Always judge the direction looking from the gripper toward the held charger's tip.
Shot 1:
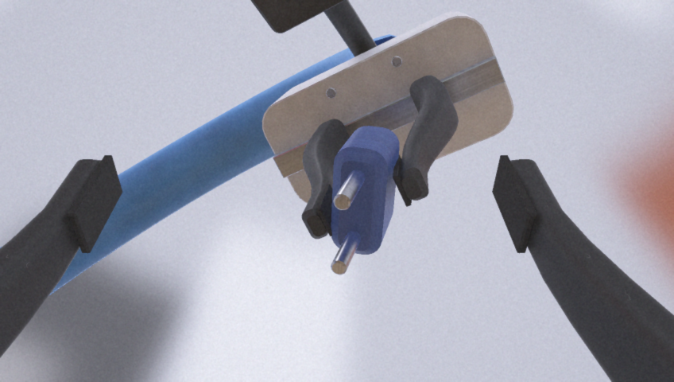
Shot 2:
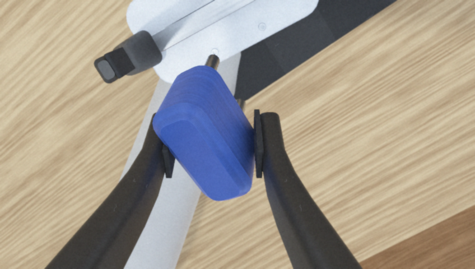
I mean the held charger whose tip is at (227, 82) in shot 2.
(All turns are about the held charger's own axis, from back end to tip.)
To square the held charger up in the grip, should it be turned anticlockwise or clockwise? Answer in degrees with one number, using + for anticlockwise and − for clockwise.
-29
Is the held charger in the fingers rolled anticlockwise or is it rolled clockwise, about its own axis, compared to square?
Anticlockwise
